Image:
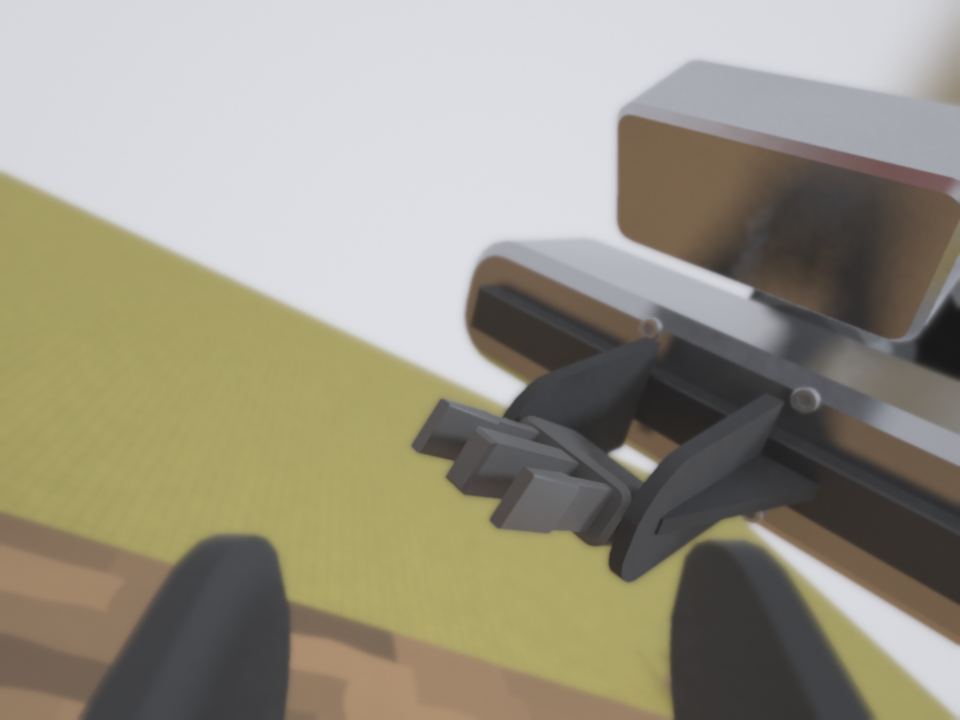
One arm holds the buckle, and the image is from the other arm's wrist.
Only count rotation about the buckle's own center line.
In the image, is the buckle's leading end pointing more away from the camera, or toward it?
toward
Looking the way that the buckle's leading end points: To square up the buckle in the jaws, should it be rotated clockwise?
yes
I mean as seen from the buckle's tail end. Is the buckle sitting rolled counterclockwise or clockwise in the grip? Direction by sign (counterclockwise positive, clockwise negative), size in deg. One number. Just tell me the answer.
4.4
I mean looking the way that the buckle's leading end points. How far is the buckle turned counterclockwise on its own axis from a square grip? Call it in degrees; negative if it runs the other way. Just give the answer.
4.4
